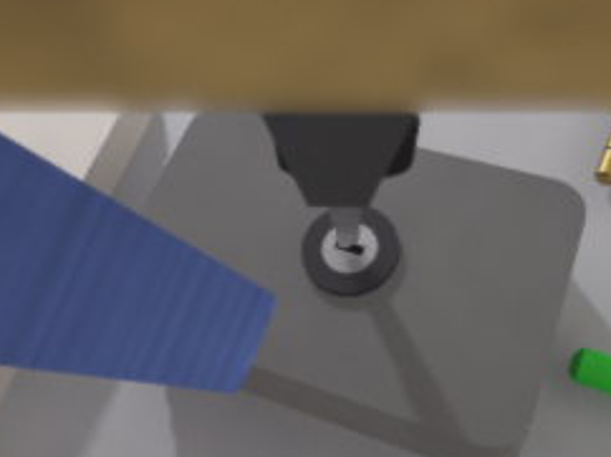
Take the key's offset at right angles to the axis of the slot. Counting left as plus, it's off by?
1.0 mm

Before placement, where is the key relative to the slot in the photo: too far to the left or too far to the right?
It's too far to the left.

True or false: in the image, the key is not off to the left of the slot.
False

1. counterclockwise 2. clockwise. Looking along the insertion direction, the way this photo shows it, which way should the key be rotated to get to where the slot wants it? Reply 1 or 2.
2

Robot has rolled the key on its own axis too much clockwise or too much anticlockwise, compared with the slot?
anticlockwise

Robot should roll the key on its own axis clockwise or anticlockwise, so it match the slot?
clockwise

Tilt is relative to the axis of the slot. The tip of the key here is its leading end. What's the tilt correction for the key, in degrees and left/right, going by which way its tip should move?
7° right

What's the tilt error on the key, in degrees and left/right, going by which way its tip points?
7° left

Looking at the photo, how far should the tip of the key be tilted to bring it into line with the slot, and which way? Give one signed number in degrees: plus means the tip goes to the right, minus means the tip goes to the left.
7°

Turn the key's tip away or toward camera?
toward

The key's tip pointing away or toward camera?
away
